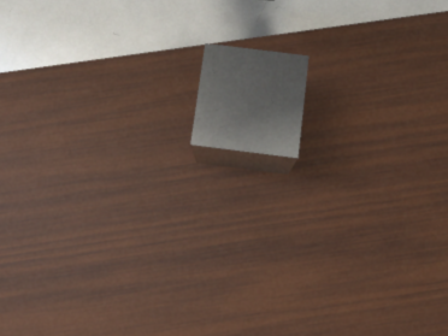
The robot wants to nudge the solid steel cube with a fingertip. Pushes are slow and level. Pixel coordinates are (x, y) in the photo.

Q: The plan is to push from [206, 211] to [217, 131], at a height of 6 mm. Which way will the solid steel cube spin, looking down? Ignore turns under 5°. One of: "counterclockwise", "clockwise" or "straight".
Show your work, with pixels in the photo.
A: In the photo, it goes mostly up.
The center of mass is at [249, 112]. Projected to the push's height, it's at [248, 120].
The push's line passes left of the center of mass.
Pushing up, left of the center of mass, turns it clockwise.
Answer: clockwise
